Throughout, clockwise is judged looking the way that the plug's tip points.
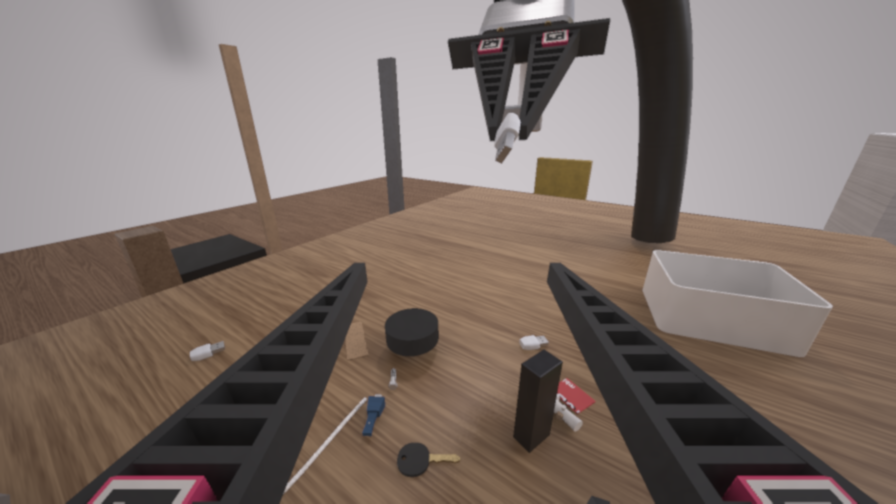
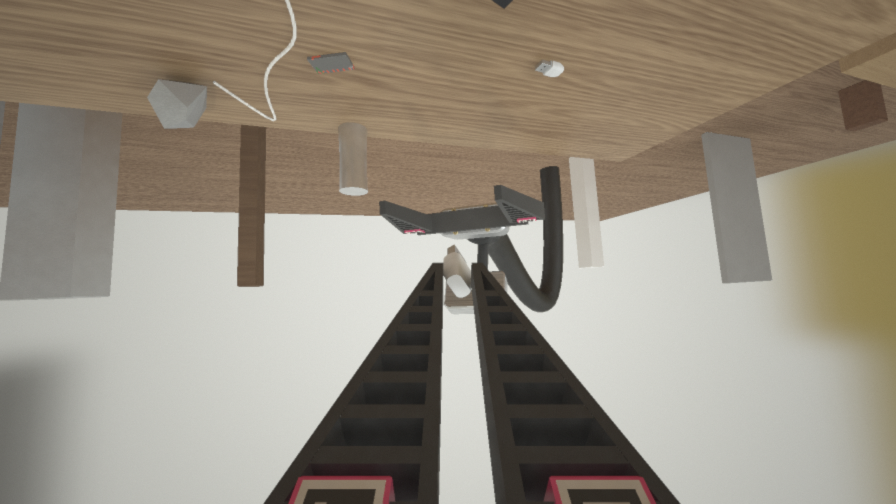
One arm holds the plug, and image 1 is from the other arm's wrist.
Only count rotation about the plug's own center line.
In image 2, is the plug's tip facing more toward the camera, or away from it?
Away
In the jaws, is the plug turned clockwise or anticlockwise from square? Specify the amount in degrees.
32° anticlockwise
